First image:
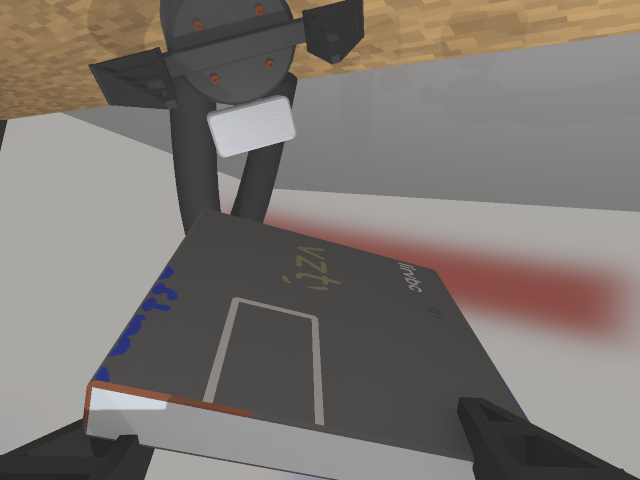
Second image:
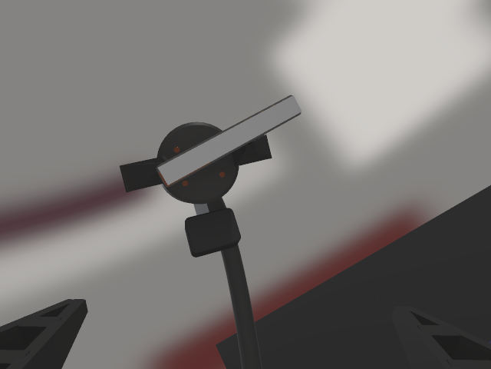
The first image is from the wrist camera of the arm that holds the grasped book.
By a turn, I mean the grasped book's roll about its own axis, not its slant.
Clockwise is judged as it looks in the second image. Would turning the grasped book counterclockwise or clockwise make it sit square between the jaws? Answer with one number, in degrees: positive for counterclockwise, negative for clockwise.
-16
